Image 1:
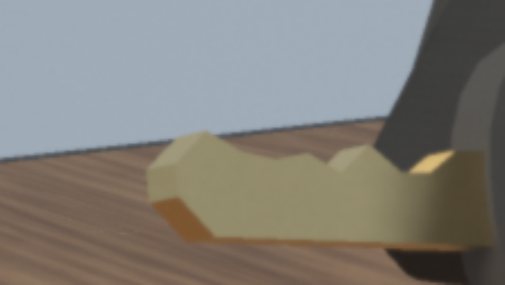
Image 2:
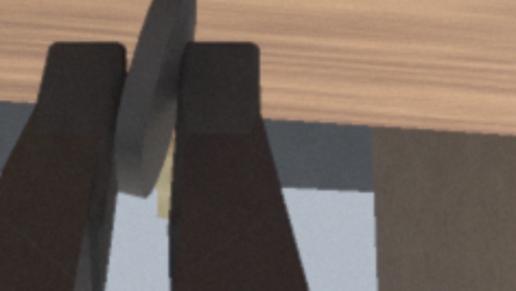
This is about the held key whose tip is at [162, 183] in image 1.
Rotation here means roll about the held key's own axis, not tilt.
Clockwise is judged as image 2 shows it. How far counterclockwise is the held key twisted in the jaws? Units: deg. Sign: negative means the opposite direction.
-14
